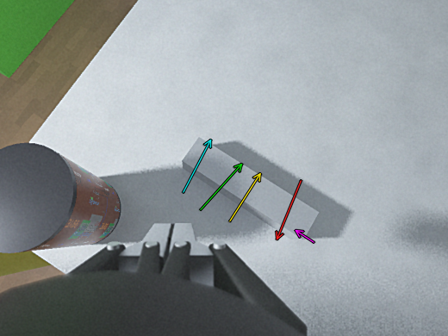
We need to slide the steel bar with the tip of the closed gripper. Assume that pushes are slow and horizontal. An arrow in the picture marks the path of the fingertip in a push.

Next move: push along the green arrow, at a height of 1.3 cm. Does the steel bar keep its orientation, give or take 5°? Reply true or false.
false
